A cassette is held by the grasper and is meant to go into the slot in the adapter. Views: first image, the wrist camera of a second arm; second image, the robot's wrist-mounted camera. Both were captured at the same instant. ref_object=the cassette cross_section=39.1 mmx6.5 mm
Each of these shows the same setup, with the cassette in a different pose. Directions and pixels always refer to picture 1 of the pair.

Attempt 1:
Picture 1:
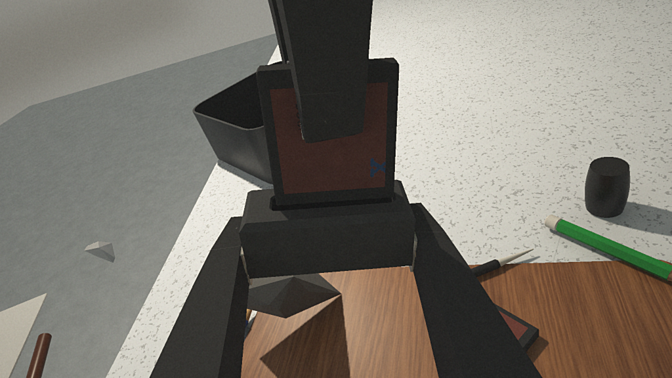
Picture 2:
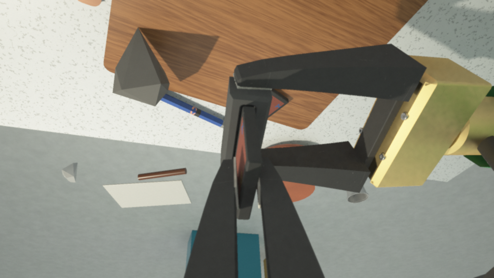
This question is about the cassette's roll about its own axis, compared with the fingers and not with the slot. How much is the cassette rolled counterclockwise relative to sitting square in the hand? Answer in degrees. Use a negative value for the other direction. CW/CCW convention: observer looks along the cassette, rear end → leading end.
-11

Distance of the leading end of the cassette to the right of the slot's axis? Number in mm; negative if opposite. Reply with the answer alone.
0.8

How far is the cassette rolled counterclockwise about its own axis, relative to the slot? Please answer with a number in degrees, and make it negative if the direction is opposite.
0

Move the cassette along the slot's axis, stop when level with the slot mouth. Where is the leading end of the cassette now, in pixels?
(334, 198)

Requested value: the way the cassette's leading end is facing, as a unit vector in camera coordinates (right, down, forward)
[0.04, 0.83, 0.56]

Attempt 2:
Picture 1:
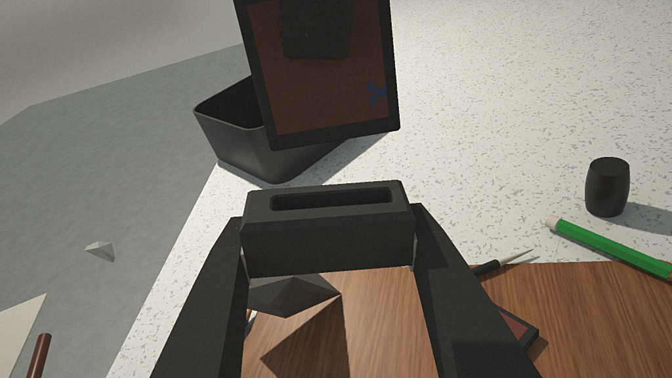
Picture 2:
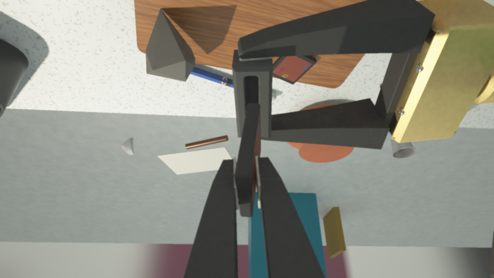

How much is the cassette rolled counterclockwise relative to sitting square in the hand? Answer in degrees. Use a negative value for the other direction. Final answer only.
1

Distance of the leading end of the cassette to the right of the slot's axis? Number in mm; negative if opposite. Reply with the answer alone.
2.0

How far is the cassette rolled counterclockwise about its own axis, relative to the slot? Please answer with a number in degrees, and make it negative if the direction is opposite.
0

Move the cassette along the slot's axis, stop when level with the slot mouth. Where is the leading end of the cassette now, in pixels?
(338, 201)

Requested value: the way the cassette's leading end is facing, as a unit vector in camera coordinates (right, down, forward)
[0.15, 0.87, 0.46]

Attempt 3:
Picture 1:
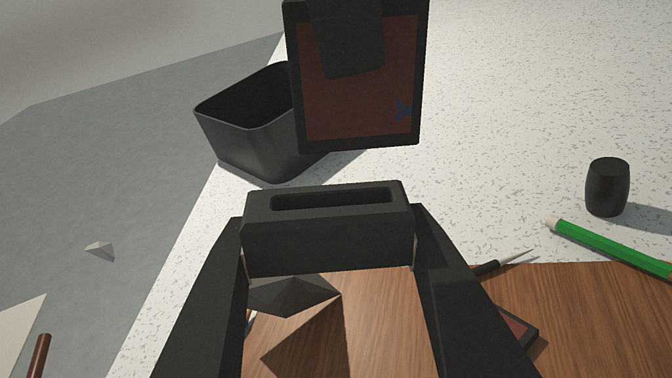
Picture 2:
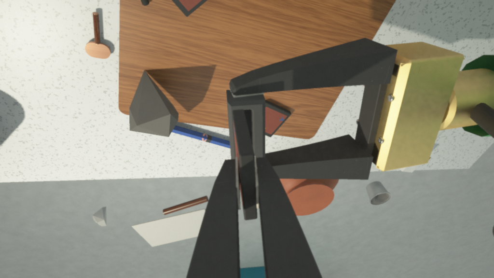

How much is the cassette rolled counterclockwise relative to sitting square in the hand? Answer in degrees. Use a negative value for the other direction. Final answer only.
0

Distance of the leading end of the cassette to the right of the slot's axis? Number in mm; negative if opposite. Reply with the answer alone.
9.2

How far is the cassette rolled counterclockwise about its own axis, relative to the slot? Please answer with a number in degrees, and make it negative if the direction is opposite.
1

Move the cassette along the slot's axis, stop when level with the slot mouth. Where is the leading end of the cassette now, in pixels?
(359, 187)

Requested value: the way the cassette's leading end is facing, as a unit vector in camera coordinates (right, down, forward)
[0.04, 0.83, 0.56]

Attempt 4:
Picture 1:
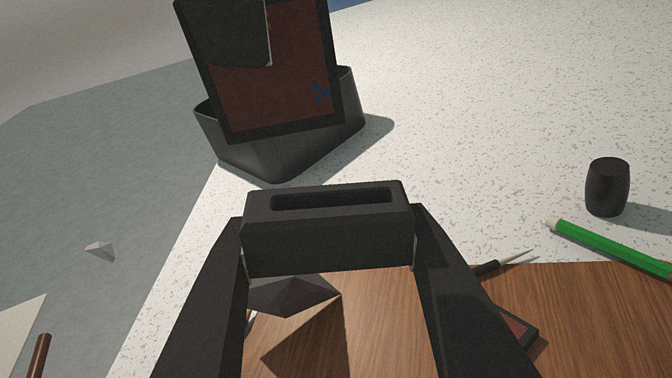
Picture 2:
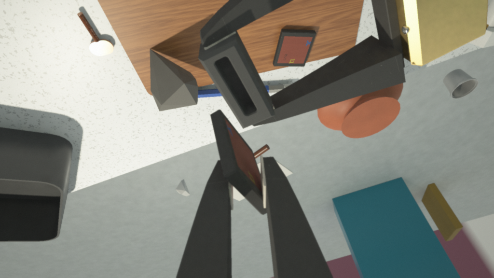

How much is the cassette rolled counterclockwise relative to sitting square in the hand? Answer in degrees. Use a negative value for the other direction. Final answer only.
25

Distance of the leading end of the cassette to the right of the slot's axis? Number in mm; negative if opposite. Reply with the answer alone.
-13.0

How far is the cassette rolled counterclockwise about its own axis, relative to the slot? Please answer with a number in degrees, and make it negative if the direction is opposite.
2

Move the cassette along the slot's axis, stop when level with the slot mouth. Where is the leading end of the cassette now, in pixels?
(293, 184)

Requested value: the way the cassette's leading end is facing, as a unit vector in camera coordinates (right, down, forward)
[0.14, 0.74, 0.65]
